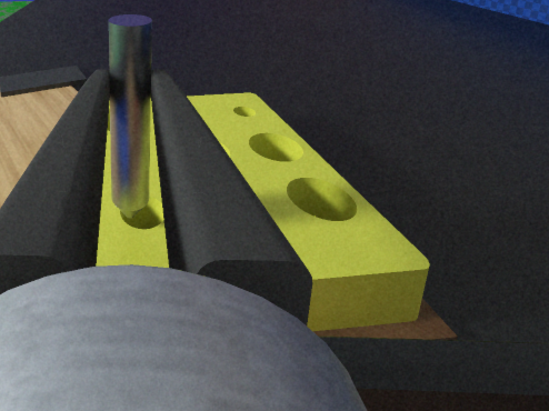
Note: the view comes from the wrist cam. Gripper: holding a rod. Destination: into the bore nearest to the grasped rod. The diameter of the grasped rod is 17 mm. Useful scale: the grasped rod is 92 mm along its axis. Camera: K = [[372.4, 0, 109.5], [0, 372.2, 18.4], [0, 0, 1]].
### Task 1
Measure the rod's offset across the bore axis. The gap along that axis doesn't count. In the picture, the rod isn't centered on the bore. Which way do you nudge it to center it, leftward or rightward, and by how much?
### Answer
Rightward, 5.8 mm
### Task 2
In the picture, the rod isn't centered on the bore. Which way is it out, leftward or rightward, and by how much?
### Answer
Leftward, 5.8 mm
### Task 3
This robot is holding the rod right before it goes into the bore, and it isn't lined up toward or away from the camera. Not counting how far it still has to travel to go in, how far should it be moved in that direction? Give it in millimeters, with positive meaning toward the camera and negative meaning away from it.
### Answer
-9.0 mm
